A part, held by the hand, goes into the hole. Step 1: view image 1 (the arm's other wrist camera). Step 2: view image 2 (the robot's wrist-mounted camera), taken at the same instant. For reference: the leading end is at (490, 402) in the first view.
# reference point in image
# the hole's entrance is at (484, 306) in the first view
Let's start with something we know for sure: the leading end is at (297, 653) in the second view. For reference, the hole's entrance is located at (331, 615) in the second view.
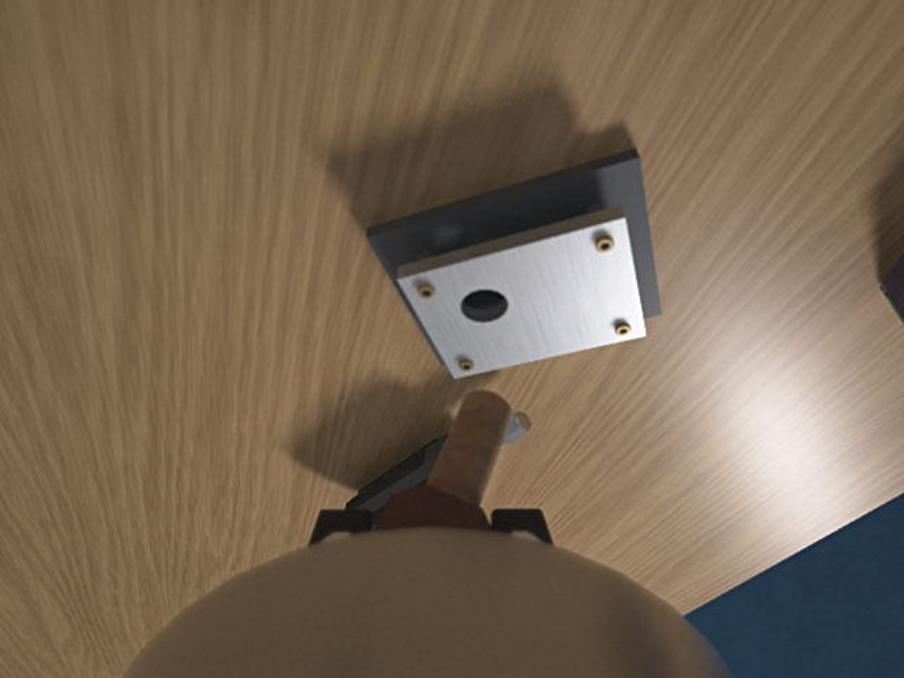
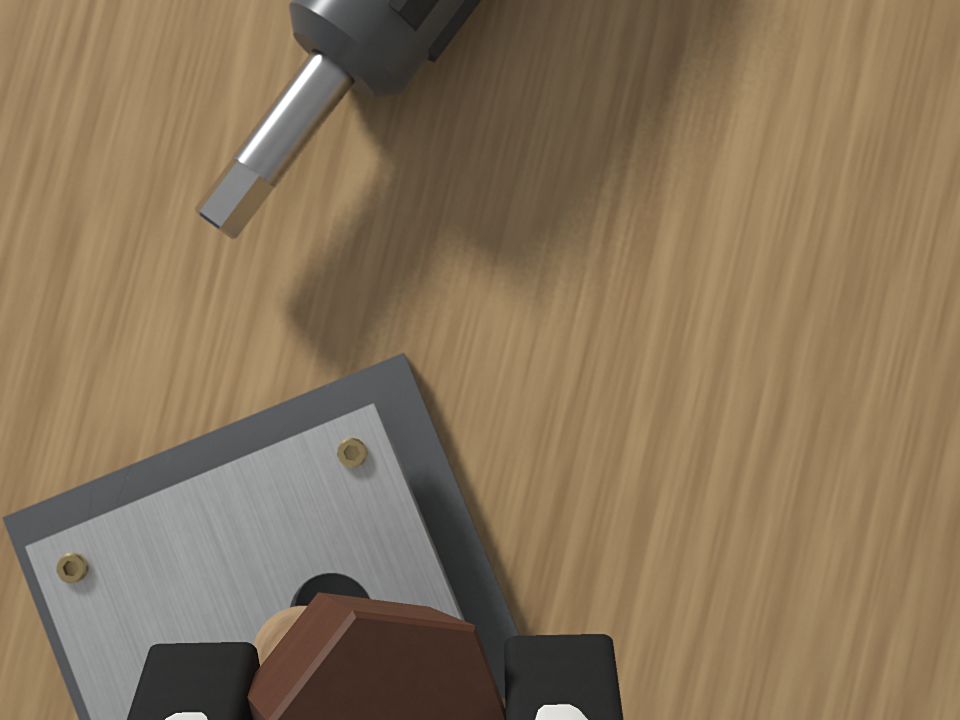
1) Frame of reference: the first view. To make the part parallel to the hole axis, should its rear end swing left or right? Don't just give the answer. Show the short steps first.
Leading end at (490, 402)
30 mm back along its center line: (442, 522)
If it were straight, that would be at (498, 531)
The difference has a component of 55.5 px left
At about 5.2 px/mm, that's 55.5 / 5.2 = 10.7 mm
Its rear end leans asin(10.7 / 30) = 21° that way, so its leading end points right
Answer: right
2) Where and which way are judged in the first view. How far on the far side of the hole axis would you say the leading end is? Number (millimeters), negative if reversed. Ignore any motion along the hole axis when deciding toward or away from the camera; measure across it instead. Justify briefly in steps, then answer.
Leading end at (490, 402), hole at (484, 306)
Gap along the axis ≈ 29.7 mm
Pushed straight in, it lands at (483, 306)
Its miss has a component of 0.1 px toward the camera
Scale that way ≈ 2.72 px/mm
Offset = 0.1 / 2.72 = 0.0 mm
Answer: 0.0
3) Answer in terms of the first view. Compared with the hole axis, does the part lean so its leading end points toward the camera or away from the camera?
away
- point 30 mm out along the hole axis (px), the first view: (490, 403)
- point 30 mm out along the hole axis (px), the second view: (296, 653)
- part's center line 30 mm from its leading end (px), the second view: (360, 704)
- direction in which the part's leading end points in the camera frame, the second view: [-0.34, 0.07, 0.94]
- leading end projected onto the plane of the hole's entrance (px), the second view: (332, 615)
